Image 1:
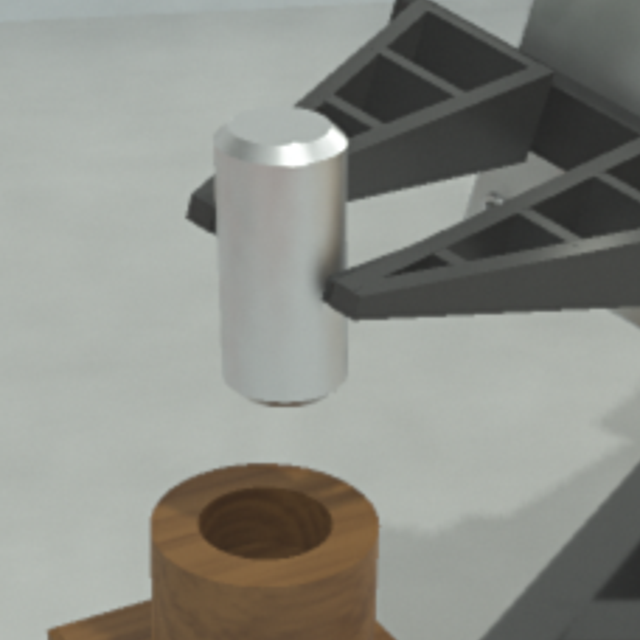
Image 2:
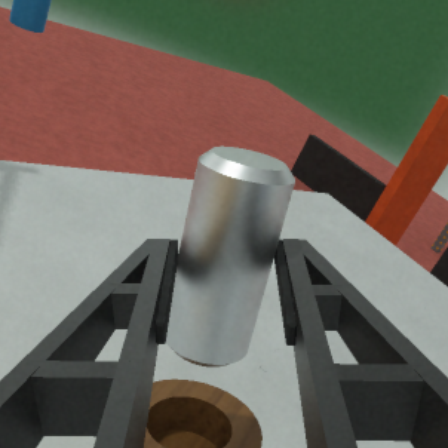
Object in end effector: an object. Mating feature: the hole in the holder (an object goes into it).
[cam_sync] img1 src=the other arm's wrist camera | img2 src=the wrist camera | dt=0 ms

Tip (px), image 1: (285, 384)
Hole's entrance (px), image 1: (265, 522)
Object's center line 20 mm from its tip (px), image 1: (282, 260)
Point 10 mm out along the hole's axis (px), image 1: (266, 466)
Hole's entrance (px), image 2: (189, 424)
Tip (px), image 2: (203, 347)
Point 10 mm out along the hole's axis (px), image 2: (196, 387)
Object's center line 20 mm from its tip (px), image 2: (224, 259)
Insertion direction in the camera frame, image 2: [-0.17, 0.91, 0.38]
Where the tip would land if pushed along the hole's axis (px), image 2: (186, 434)
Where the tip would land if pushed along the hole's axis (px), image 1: (283, 513)

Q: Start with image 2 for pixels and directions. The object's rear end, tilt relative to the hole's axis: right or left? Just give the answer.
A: Right

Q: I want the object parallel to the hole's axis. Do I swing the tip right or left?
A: Right

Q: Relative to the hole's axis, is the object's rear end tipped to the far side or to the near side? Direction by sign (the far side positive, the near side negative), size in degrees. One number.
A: 0

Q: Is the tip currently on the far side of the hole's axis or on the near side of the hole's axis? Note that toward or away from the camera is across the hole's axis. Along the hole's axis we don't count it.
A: Near side

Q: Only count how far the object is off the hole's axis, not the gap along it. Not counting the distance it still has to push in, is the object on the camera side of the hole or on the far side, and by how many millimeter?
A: On the camera side, 3.6 mm.

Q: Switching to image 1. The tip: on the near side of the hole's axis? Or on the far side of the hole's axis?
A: Far side

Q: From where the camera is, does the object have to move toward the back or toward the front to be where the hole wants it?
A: front

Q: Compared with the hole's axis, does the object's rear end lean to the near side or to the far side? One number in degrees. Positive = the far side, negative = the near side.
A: +1
